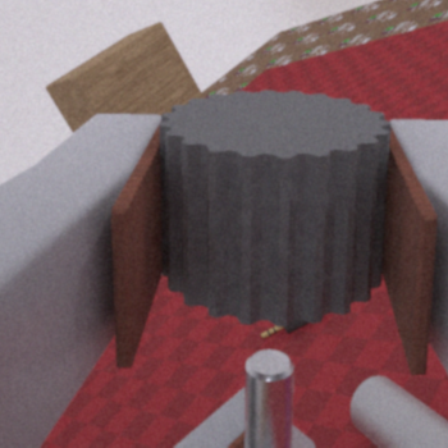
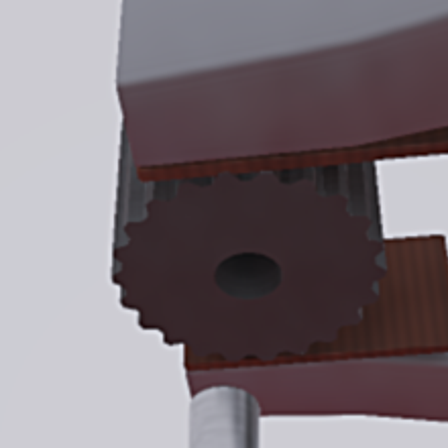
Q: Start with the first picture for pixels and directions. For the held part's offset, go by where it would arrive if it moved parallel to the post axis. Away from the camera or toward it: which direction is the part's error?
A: Toward the camera.
